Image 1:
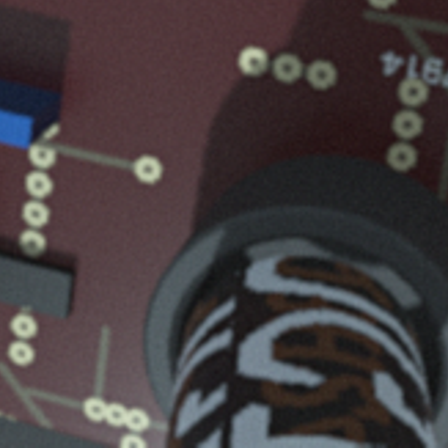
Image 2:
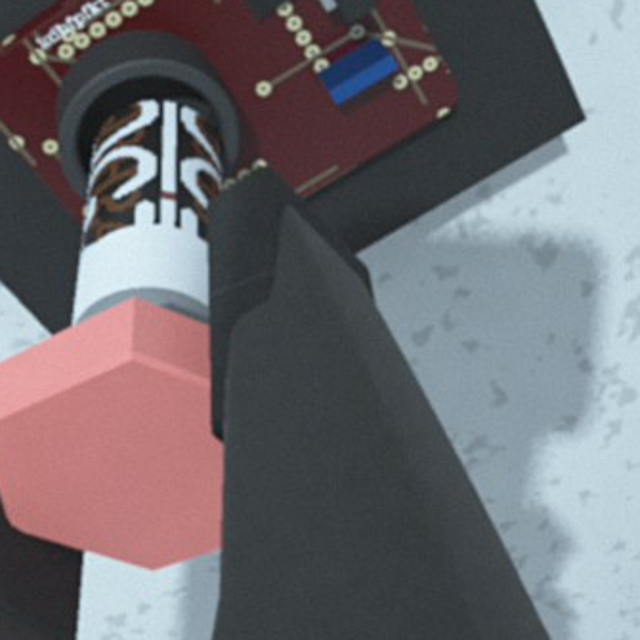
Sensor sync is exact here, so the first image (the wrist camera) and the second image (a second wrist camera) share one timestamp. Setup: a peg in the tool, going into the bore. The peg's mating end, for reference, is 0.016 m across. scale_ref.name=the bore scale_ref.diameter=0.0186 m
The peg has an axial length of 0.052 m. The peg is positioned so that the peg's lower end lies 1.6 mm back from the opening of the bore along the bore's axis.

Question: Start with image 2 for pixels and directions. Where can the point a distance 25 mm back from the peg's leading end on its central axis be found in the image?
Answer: [152, 281]

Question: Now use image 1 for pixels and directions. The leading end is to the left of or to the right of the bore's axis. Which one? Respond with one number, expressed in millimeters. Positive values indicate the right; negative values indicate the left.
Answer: 0

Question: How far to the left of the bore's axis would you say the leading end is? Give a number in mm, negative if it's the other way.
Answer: 0

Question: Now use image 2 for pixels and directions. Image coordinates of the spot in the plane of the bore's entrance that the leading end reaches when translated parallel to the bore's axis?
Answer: [155, 149]

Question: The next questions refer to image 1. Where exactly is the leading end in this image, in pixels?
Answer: [300, 362]

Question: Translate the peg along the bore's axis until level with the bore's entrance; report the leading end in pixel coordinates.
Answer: [304, 352]

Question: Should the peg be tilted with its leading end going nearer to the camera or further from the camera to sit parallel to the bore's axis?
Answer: Nearer

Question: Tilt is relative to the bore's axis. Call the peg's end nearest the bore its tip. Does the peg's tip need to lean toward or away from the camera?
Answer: It needs to lean toward the camera.

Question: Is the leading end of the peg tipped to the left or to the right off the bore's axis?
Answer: Left

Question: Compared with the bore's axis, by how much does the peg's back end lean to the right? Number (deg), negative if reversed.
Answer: 10

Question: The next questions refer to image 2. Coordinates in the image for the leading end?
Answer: [157, 154]

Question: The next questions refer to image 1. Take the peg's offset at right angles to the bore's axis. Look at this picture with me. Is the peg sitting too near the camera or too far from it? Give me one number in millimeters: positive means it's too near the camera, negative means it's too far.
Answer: +1 mm

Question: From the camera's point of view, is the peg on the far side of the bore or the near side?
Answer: The near side

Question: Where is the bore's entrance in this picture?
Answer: [306, 364]

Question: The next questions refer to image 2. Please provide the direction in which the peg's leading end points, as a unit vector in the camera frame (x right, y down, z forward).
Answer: [0.06, -0.74, 0.67]

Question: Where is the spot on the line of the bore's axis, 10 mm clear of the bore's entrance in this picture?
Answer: [158, 180]

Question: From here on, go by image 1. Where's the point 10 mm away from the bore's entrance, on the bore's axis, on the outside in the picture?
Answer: [277, 431]

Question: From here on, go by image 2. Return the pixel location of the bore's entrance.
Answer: [150, 145]

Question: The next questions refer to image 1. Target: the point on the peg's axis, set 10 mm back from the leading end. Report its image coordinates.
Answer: [300, 430]

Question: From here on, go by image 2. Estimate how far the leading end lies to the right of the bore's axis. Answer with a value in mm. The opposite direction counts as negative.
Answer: 1

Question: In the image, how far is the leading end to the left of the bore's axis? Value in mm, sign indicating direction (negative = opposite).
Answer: -1
